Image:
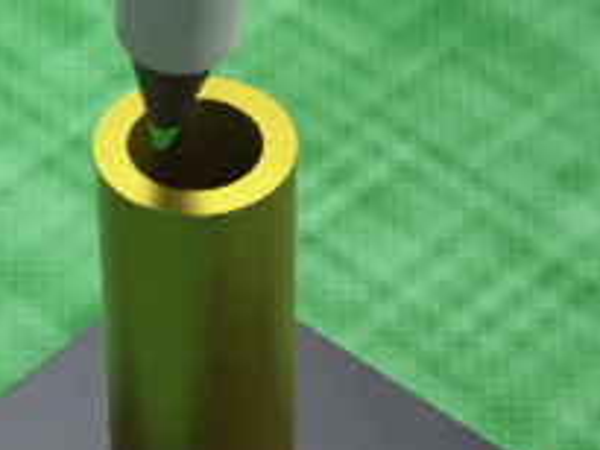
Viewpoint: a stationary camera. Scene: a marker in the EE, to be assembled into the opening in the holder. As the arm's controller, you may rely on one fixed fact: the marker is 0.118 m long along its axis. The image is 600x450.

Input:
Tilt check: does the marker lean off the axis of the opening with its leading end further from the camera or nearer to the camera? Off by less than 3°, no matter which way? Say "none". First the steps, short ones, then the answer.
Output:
Leading end at (161,144)
10 mm back along its center line: (169,80)
If it were straight, that would be at (158,61)
The difference has a component of 17.3 px nearer to the camera
At about 7.47 px/mm, that's 17.3 / 7.47 = 2.3 mm
Its upper end leans asin(2.3 / 10) = 13° that way, so its leading end points further from the camera
Answer: Further

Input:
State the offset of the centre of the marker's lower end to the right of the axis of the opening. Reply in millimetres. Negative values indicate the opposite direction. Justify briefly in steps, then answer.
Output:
Leading end at (161,144), opening at (195,144)
Gap along the axis ≈ 0.3 mm
Pushed straight in, it lands at (161,146)
Its miss has a component of 33.7 px to the left
Scale that way ≈ 10.86 px/mm
Offset = 33.7 / 10.86 = 3.1 mm
Answer: -3.1

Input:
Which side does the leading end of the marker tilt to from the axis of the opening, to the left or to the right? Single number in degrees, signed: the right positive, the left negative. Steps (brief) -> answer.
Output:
Leading end at (161,144)
10 mm back along its center line: (169,80)
If it were straight, that would be at (158,61)
The difference has a component of 10.3 px to the right
At about 11.18 px/mm, that's 10.3 / 11.18 = 0.9 mm
Its upper end leans asin(0.9 / 10) = 5° that way, so its leading end points to the left
Answer: -5
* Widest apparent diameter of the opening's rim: 138 px
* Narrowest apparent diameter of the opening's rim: 94 px
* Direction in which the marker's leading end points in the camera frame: [-0.12, 0.42, 0.90]
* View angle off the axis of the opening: 48°
